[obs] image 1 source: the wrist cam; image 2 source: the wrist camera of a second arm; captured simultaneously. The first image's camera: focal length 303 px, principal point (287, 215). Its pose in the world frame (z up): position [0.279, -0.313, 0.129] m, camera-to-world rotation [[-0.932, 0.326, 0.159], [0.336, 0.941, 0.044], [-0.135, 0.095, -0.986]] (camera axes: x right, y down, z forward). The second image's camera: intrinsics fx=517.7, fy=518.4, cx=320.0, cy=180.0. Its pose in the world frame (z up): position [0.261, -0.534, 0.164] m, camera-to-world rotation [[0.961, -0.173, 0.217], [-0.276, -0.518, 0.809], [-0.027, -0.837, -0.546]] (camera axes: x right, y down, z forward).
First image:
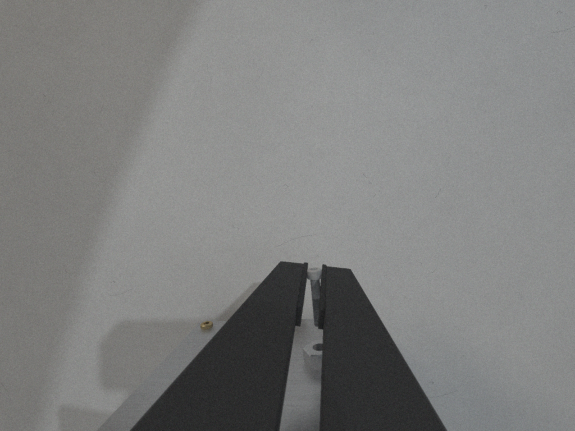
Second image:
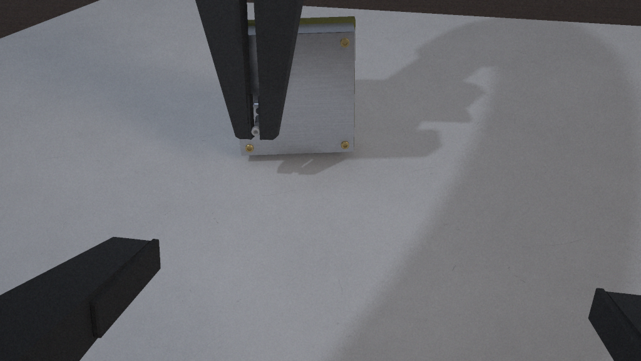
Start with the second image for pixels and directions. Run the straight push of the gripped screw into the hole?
Yes. It's lined up and straight, so slide it straight in.
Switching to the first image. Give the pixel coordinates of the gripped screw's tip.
(318, 325)
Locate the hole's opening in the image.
(319, 347)
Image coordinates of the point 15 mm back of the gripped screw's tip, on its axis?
(314, 278)
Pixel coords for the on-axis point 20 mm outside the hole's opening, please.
(314, 284)
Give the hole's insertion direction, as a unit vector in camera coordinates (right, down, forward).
[0.09, 0.99, 0.08]
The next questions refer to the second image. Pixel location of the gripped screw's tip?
(258, 117)
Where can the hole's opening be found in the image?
(259, 111)
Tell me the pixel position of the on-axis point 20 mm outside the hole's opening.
(256, 127)
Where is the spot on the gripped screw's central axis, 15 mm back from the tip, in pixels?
(256, 129)
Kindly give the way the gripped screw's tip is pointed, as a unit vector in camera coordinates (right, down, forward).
[-0.03, -0.55, 0.84]
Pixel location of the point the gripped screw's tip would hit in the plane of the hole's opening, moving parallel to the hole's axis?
(259, 111)
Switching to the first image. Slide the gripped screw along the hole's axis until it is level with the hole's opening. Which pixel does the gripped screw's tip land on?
(320, 346)
